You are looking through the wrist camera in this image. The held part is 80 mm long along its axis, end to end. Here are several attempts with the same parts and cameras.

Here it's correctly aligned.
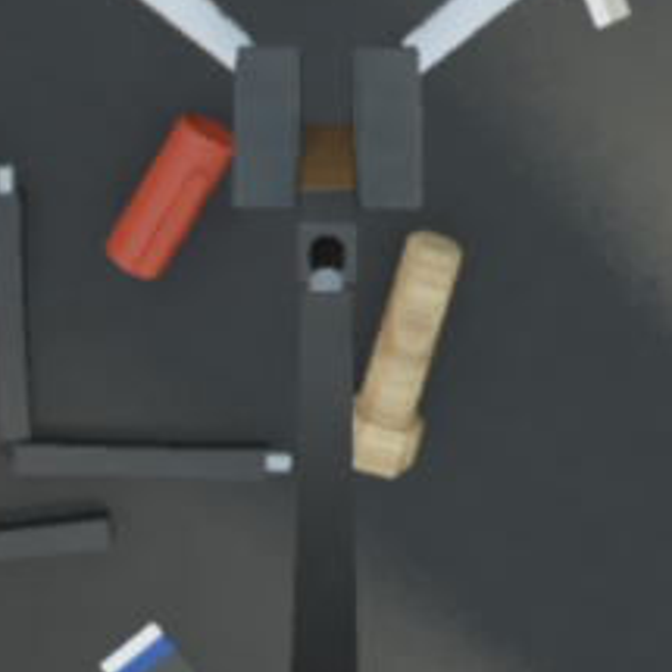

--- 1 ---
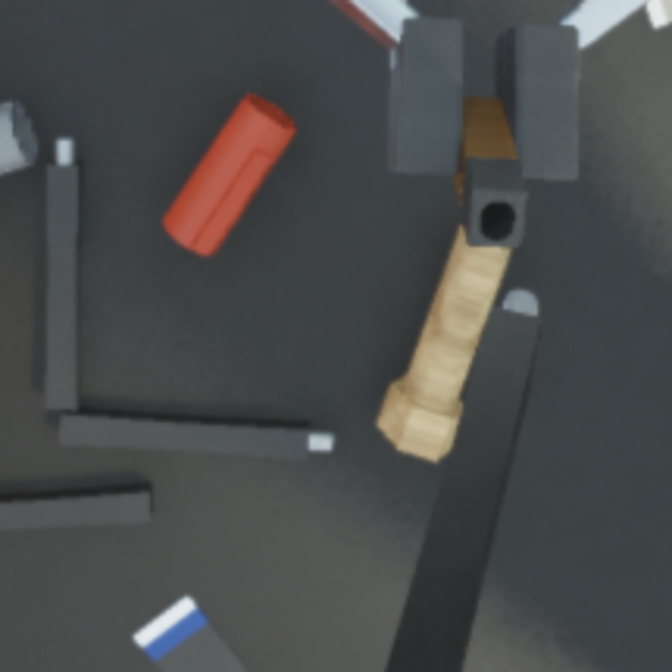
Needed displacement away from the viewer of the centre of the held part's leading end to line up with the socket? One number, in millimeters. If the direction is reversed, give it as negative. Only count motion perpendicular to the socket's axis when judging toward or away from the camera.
-1.6
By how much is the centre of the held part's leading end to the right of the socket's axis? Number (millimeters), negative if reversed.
0.4
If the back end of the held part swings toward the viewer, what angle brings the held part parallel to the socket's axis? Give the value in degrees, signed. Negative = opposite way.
-5
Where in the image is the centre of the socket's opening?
[497, 220]
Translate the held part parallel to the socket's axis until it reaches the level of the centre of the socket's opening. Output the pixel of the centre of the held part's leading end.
[503, 230]
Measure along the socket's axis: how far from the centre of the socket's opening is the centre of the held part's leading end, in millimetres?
14.6 mm
